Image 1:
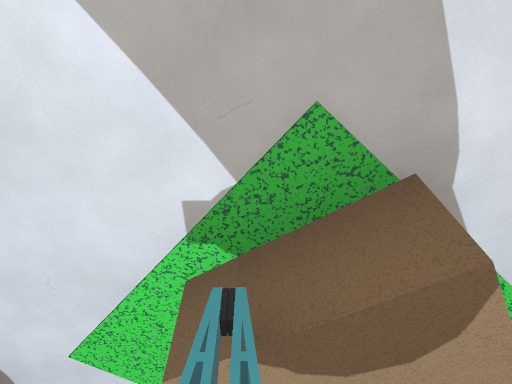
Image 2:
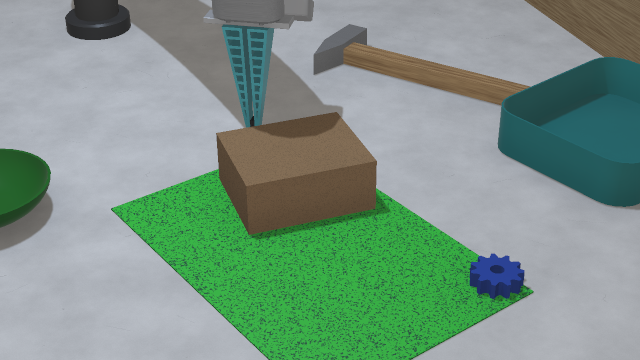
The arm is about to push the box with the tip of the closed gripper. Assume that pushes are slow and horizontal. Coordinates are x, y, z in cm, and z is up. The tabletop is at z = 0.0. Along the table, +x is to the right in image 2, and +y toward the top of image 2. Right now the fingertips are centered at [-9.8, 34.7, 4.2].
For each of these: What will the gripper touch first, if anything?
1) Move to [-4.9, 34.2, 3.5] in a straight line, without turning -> The box
